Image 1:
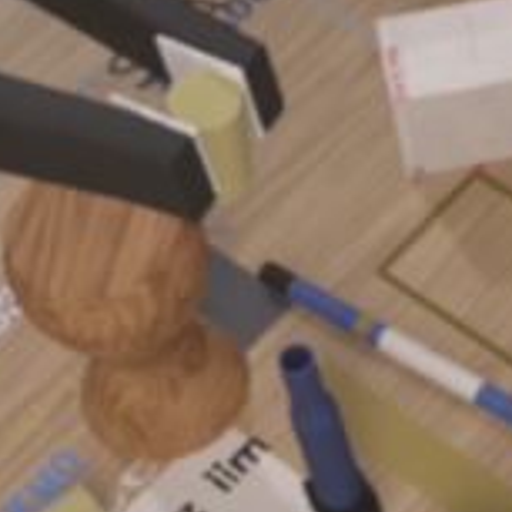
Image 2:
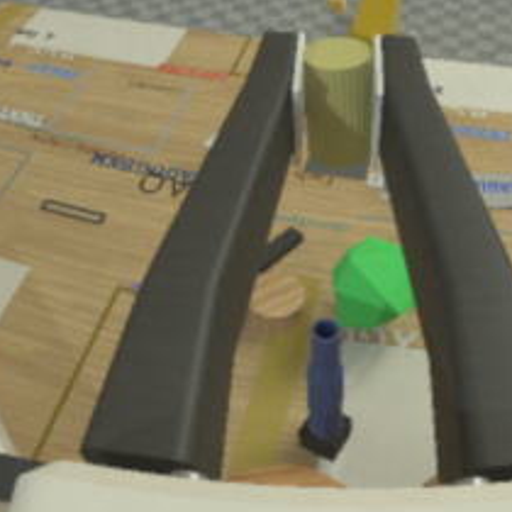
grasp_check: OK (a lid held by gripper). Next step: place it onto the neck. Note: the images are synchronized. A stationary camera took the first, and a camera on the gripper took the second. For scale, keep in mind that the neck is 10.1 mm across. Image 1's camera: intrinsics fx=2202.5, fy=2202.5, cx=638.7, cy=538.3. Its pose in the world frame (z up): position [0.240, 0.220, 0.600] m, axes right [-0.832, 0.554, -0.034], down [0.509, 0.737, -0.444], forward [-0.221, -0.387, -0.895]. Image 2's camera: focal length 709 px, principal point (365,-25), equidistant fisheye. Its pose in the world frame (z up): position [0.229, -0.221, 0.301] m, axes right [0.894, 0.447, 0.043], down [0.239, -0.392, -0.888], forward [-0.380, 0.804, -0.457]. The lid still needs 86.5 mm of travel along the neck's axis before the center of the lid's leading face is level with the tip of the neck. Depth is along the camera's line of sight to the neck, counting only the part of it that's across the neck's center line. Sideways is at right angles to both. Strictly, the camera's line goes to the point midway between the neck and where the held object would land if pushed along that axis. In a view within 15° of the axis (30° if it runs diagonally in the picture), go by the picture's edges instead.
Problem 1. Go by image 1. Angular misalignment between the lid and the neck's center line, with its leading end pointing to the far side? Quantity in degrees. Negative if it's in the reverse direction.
+2
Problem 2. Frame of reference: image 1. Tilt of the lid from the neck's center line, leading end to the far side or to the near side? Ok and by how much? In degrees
far side, 2 deg
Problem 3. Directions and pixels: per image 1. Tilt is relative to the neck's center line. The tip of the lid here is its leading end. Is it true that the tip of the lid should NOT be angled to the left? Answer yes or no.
yes
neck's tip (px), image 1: (295,358)
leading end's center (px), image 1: (216,175)
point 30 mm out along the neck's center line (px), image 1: (275,298)
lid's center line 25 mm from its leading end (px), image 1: (206,109)
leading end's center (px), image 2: (340,149)
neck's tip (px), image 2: (325,329)
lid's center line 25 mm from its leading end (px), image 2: (337,65)
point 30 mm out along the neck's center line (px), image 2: (325,277)
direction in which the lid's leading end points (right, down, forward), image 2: [0.01, 0.93, 0.37]
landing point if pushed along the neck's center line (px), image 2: (335,334)
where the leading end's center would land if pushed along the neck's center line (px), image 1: (282,365)
